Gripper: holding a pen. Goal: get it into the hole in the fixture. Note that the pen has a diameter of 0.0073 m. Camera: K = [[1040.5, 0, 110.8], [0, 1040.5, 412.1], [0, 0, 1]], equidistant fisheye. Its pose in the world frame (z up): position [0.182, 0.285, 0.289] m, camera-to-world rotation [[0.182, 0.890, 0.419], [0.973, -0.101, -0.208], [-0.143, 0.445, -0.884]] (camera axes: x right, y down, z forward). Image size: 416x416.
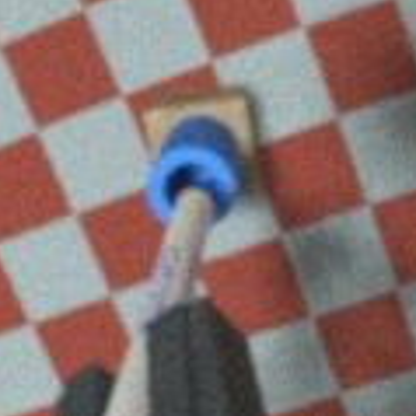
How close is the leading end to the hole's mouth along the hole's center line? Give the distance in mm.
Can't tell exactly from nearly end-on: roughly 0 to 24 mm. A side view would settle it.
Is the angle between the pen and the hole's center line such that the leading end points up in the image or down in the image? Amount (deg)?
0 deg
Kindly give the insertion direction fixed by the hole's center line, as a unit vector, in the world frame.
[0.00, 0.00, -1.00]
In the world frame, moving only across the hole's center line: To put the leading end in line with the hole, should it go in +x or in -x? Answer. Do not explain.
+x
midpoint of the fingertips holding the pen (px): (150,370)
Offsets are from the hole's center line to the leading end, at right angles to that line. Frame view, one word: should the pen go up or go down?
down
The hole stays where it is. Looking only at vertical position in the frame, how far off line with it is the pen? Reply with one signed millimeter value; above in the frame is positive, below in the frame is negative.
+1.7 mm
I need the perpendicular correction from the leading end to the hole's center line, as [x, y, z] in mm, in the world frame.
[1.3, -2.5, 0.0]
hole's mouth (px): (190,190)
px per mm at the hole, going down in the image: 4.3
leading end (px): (200,186)
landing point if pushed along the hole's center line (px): (201,183)
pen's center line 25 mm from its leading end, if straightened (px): (192,217)
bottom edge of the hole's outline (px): (190,216)
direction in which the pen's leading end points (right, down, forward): [0.15, -0.45, 0.88]
